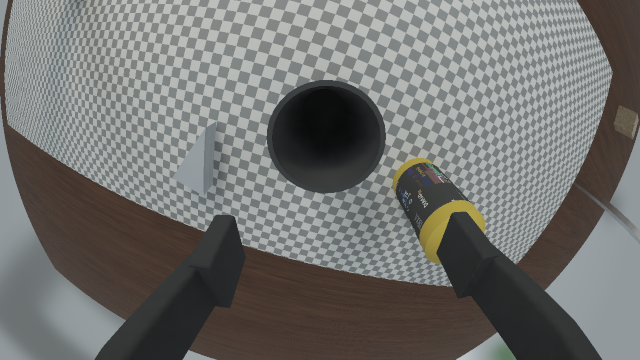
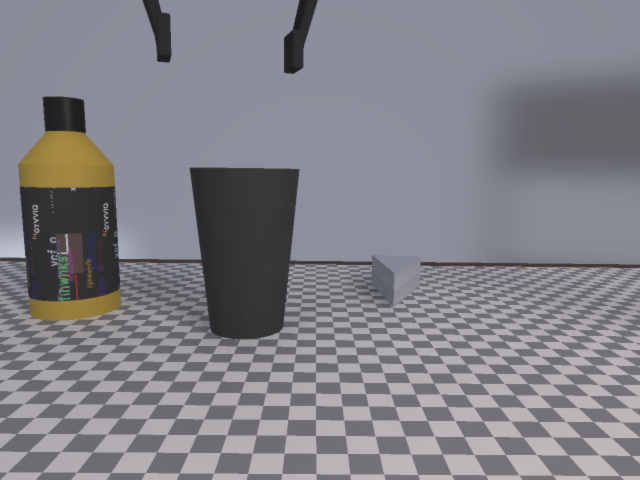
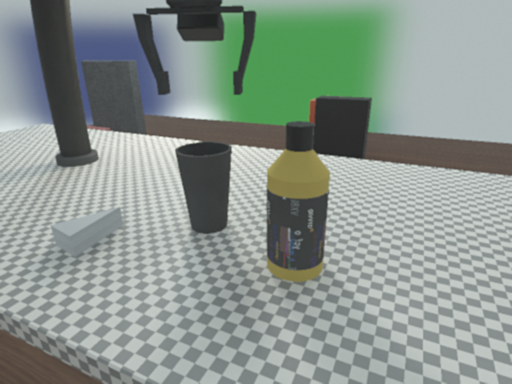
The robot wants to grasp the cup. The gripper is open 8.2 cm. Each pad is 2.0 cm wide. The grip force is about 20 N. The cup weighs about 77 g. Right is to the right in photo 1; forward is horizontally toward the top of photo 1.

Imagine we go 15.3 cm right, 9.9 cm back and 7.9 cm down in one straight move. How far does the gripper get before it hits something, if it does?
About 9.9 cm
